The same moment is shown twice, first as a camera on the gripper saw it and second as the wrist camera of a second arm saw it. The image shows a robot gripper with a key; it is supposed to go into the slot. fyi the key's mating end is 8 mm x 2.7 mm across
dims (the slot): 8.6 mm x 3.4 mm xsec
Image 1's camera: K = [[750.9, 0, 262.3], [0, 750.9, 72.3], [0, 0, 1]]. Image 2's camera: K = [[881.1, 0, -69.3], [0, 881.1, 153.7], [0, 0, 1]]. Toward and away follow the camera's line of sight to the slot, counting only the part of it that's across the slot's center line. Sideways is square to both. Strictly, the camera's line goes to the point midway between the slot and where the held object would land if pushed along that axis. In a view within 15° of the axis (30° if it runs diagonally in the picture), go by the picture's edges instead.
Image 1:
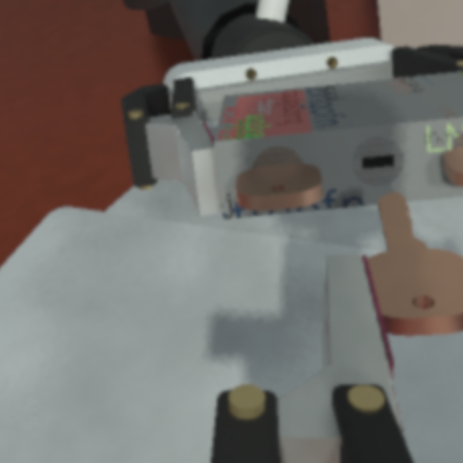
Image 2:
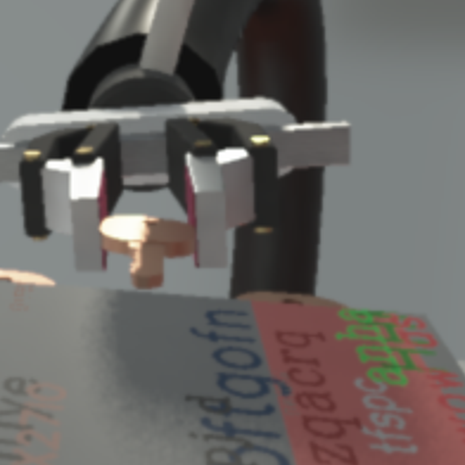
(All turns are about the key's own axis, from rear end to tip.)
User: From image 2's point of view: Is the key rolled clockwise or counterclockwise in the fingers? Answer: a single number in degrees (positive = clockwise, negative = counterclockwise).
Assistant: 6.1
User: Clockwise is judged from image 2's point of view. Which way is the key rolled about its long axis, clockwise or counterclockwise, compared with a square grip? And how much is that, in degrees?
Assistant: Clockwise, 6.1 deg
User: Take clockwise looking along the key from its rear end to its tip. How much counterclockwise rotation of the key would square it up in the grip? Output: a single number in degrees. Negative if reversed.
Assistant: -6.1
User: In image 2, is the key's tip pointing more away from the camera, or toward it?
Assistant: Toward
